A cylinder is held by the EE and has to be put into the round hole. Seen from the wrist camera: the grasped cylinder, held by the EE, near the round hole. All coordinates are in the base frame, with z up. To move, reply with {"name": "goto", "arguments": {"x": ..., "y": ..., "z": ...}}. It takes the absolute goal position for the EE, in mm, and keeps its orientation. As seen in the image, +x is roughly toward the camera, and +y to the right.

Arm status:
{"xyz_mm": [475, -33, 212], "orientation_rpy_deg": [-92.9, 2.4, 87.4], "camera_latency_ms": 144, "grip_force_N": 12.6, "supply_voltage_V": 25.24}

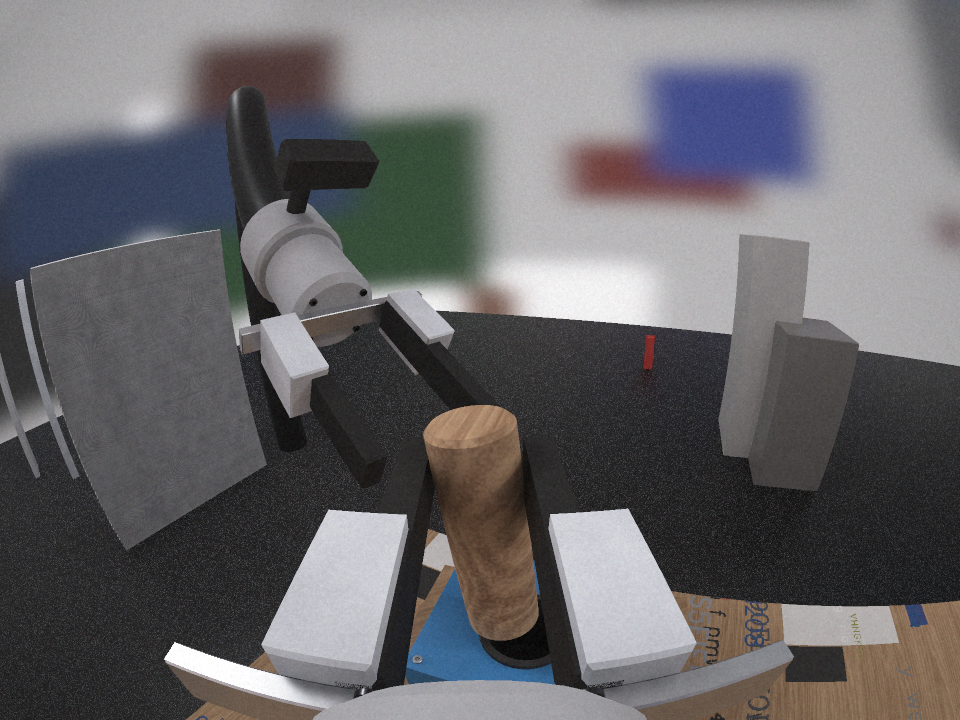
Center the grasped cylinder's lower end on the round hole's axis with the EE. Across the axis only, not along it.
{"name": "goto", "arguments": {"x": 479, "y": -23, "z": 212}}
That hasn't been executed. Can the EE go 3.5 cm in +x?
{"name": "goto", "arguments": {"x": 510, "y": -33, "z": 212}}
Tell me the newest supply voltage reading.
25.24 V
